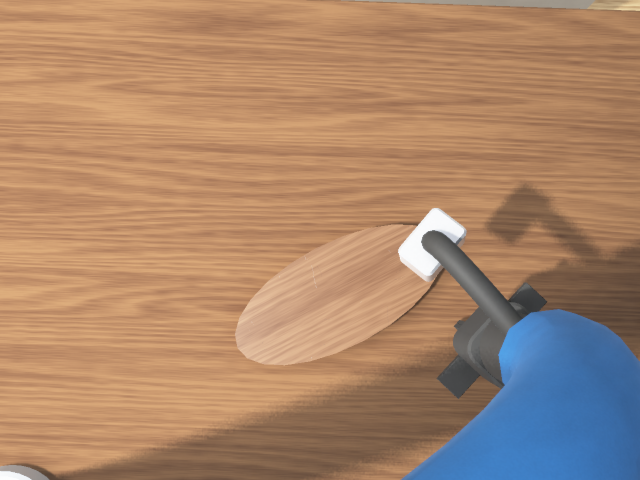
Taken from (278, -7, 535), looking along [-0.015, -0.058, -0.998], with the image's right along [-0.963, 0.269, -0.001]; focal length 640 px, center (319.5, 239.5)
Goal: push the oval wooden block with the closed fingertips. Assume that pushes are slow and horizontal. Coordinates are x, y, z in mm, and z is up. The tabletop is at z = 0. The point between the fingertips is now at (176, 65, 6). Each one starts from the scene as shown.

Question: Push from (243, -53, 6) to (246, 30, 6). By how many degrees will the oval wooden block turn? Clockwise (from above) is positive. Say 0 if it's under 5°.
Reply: 33

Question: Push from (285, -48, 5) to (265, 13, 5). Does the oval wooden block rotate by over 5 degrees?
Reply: No

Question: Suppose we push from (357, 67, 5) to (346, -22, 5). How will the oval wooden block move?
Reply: It slides, and turns clockwise by about 30° (seen from above).

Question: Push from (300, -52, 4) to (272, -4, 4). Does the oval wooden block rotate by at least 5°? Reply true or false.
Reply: false

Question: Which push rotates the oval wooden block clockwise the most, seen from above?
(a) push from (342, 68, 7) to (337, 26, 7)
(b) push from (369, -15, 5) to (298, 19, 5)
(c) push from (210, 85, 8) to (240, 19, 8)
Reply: (a)

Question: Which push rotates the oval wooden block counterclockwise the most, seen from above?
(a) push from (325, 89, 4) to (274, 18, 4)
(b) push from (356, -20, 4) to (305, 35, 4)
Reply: (b)
